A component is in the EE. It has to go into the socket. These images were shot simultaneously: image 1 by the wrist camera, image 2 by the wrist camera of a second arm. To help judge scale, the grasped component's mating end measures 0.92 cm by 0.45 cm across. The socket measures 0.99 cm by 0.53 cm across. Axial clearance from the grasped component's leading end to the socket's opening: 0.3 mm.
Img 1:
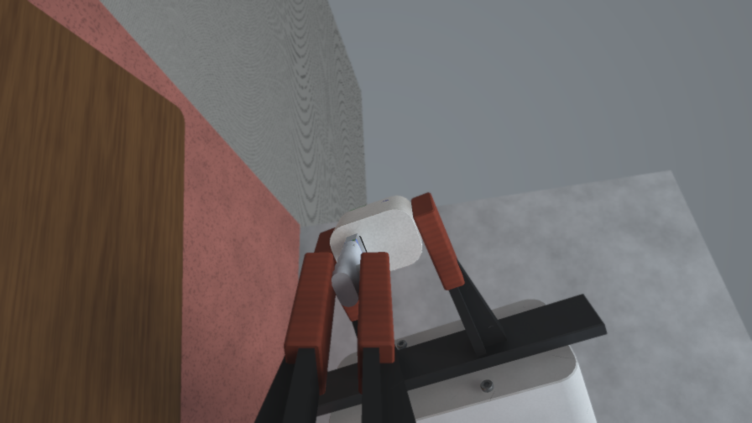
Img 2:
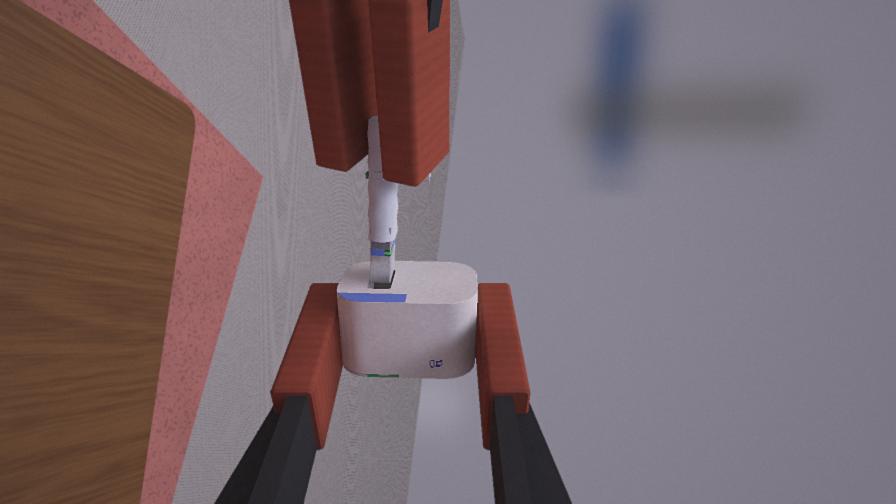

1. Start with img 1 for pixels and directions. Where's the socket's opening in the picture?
(358, 250)
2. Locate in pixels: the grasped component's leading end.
(357, 246)
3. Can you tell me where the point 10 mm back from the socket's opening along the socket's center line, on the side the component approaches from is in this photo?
(354, 261)
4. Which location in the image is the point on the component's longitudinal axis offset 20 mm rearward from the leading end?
(350, 268)
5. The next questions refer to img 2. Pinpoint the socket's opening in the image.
(381, 278)
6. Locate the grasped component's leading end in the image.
(382, 274)
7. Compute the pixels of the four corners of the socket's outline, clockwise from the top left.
(373, 269), (396, 269), (390, 289), (366, 288)
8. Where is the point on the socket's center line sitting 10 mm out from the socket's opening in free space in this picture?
(380, 237)
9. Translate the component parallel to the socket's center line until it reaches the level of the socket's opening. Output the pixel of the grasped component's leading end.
(382, 275)
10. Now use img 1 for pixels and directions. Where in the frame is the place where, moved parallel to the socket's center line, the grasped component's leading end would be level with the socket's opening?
(357, 246)
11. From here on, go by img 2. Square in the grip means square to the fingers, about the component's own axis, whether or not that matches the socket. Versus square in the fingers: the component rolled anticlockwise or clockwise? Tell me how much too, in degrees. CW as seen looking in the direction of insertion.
21° anticlockwise
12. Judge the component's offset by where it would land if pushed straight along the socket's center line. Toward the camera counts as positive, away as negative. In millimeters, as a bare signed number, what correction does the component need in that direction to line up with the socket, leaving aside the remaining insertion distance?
1.5
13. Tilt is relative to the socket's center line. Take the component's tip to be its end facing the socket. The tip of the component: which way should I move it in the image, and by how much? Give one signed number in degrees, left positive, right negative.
-2°
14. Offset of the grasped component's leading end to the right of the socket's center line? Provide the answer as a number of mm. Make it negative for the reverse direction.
0.3
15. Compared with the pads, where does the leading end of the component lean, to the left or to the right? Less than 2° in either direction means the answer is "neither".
right
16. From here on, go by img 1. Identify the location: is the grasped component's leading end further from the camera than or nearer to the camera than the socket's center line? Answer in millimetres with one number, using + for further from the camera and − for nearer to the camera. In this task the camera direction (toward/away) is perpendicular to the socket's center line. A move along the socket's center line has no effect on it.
-1.2
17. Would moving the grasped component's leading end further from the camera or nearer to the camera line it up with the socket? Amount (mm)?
1.2 mm further
